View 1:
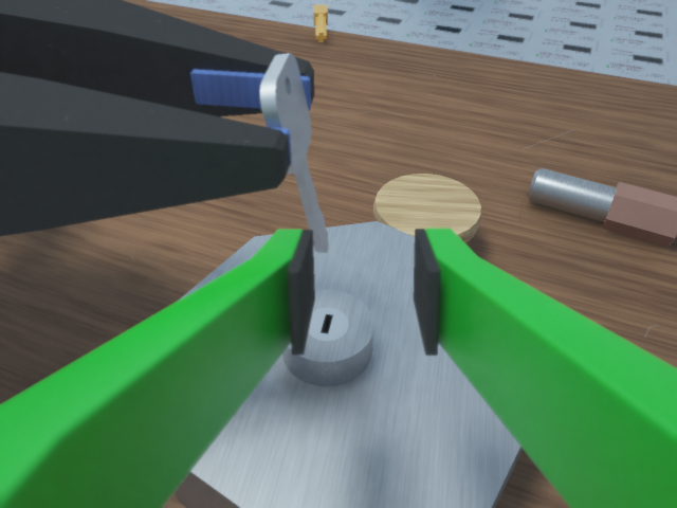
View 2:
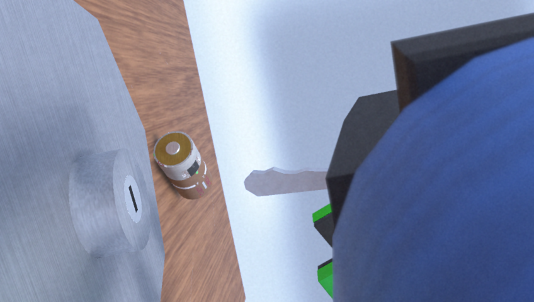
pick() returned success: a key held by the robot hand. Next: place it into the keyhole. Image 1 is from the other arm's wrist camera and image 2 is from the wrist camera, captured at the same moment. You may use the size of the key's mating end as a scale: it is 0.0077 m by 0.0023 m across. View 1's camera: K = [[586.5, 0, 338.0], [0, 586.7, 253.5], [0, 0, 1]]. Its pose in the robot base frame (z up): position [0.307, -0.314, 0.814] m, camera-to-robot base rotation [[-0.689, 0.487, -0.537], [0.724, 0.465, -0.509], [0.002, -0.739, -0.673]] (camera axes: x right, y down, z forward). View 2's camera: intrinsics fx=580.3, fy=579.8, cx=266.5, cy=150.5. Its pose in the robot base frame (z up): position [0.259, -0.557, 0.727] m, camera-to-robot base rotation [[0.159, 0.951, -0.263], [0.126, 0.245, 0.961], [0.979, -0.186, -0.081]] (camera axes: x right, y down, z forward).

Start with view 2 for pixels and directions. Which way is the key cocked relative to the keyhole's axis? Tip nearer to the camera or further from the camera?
further
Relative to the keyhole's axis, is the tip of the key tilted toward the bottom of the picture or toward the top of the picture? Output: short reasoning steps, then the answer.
Tip at [245, 183]
20 mm back along its center line: [315, 175]
If it were straight, that would be at [315, 170]
The difference has a component of 4.6 px toward the bottom of the picture
At about 3.63 px/mm, that's 4.6 / 3.63 = 1.3 mm
Its back end leans asin(1.3 / 20) = 4° that way, so its tip points toward the top of the picture
Final answer: up
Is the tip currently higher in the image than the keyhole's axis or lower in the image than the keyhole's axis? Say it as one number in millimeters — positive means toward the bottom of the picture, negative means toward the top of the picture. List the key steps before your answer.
Tip at [245, 183], keyhole at [133, 198]
Gap along the axis ≈ 32.4 mm
Pushed straight in, it lands at [134, 204]
Its miss has a component of 5.8 px toward the bottom of the picture
Scale that way ≈ 3.5 px/mm
Offset = 5.8 / 3.5 = 1.7 mm
Final answer: 1.7
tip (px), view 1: [323, 250]
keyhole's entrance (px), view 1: [326, 323]
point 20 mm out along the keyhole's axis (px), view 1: [326, 278]
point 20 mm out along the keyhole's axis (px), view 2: [201, 186]
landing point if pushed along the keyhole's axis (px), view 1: [325, 328]
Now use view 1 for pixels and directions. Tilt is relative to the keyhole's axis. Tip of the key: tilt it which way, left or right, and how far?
11° to the left
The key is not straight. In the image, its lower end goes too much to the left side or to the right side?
right
